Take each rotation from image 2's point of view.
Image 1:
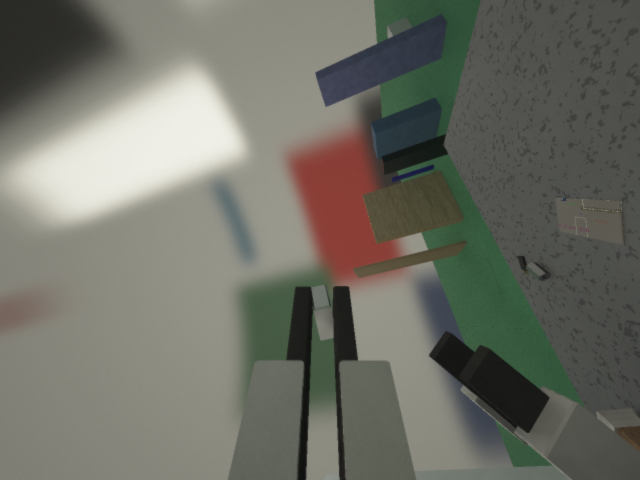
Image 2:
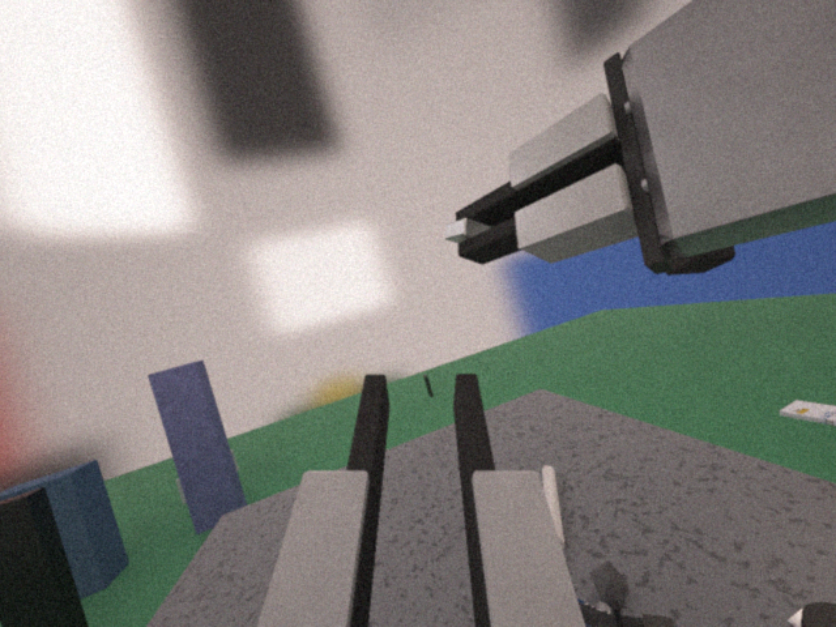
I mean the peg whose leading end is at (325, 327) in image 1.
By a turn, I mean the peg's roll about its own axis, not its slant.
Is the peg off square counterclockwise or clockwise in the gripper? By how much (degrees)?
Clockwise, 10°
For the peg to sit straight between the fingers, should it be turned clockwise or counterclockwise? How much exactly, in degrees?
Counterclockwise, 10°
